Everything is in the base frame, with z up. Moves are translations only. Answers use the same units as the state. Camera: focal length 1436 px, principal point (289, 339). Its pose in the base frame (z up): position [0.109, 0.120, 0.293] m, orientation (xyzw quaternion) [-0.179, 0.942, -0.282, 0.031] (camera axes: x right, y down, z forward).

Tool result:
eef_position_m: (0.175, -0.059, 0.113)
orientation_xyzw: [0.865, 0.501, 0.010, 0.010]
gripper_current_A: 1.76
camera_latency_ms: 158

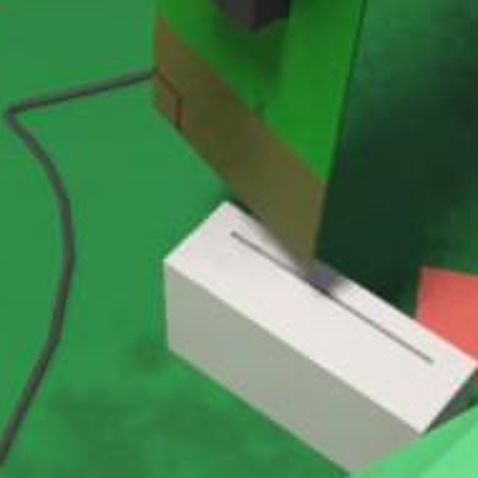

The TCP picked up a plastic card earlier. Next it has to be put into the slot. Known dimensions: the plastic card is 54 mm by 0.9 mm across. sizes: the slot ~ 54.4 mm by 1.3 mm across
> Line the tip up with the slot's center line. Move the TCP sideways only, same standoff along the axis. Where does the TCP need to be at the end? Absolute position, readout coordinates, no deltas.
(0.149, -0.053, 0.113)
